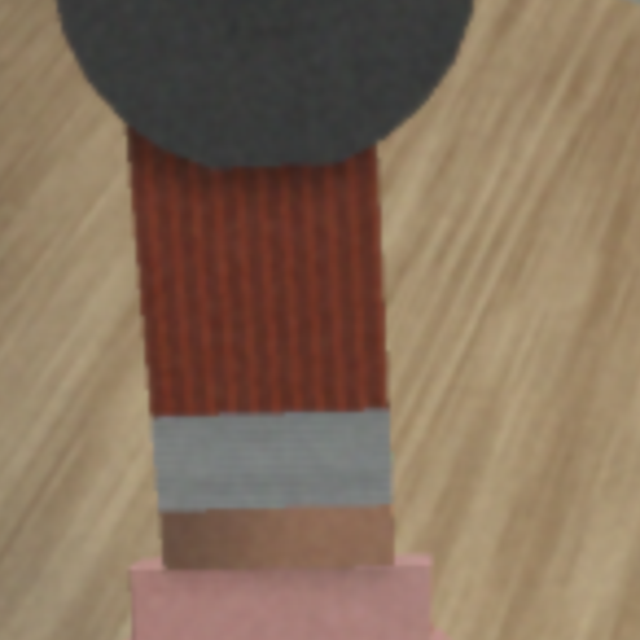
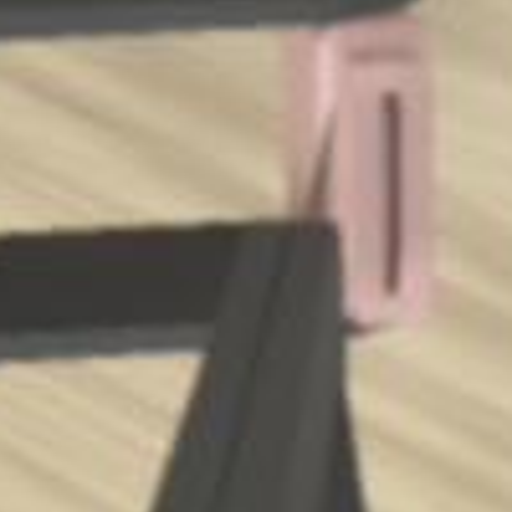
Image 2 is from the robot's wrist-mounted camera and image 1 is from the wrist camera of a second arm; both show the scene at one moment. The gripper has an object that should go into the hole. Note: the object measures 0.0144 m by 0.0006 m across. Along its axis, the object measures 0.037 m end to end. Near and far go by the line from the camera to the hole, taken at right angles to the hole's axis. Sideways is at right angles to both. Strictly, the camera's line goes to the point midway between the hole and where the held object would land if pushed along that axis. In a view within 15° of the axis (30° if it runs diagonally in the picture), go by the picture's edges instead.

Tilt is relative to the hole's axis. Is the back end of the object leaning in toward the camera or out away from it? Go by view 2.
toward
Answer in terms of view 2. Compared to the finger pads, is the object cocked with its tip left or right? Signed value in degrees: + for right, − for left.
0
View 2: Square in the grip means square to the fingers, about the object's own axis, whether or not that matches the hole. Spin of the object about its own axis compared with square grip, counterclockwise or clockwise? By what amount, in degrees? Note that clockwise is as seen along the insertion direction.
0°
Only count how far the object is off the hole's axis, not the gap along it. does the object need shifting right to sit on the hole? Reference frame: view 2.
yes
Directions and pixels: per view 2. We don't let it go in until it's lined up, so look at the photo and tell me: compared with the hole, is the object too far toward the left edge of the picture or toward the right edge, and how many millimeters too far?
Toward the left edge, 3.7 mm
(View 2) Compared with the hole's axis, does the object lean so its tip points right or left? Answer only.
right
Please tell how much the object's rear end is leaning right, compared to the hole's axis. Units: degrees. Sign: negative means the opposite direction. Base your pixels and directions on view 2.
-12
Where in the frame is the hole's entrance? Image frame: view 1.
(282, 561)
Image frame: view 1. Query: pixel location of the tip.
(279, 566)
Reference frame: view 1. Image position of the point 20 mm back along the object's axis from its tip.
(258, 251)
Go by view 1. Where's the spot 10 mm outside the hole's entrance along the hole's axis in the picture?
(278, 406)
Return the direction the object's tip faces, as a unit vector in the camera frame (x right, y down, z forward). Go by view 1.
[0.06, 0.88, 0.47]
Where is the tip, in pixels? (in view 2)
(335, 203)
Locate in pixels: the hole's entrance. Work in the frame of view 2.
(392, 196)
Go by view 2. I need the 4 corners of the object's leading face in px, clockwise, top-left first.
(330, 104), (338, 105), (340, 300), (332, 300)
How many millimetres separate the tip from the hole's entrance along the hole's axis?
0.3 mm
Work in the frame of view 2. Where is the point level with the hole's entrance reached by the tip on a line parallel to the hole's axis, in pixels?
(334, 202)
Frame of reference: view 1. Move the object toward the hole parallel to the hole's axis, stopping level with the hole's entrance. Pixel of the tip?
(279, 571)
